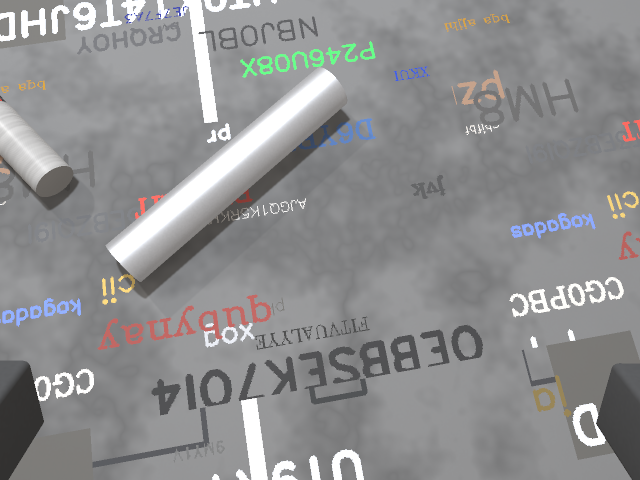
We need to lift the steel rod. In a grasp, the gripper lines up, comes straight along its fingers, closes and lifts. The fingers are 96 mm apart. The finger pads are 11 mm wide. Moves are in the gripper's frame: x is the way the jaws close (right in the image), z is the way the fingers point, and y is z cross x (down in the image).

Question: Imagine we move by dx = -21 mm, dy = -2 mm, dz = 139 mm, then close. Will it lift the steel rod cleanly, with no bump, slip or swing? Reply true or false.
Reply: false
